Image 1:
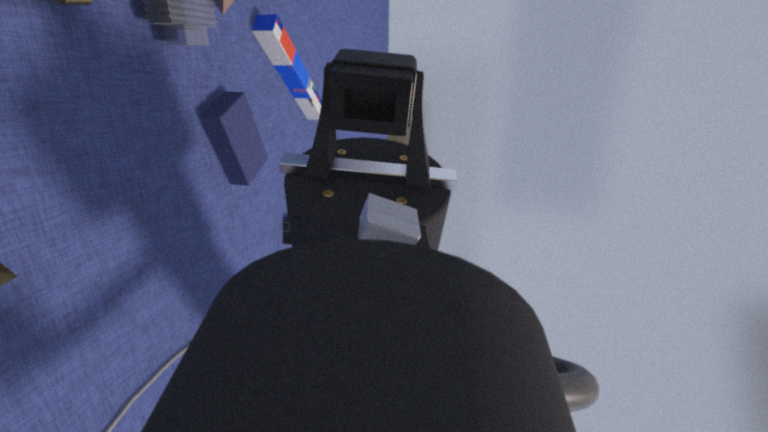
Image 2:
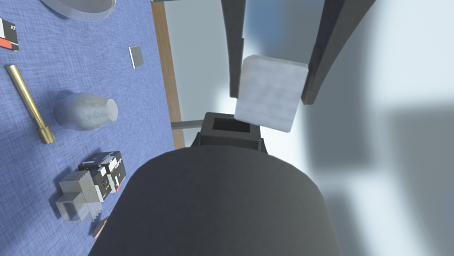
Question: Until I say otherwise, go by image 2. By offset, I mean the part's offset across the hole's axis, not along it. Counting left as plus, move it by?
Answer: 13.6 mm
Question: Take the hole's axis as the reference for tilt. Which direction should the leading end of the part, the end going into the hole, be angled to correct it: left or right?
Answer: right
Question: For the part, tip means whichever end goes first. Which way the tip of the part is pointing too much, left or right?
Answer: It points too much to the left.
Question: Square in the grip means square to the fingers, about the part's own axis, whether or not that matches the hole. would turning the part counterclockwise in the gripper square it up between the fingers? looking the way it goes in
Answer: yes
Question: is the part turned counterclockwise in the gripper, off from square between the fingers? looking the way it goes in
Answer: no
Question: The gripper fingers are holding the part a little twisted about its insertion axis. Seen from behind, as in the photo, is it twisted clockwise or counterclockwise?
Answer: Clockwise
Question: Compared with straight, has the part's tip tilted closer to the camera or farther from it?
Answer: Closer to the camera.
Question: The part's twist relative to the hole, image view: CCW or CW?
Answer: CW
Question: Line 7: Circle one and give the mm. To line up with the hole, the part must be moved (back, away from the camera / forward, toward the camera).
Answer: Back, away from the camera, 31.6 mm
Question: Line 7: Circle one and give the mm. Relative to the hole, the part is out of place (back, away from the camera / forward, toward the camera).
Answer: Forward, toward the camera, 31.6 mm
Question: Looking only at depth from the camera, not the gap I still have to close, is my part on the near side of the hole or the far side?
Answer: It's on the near side.
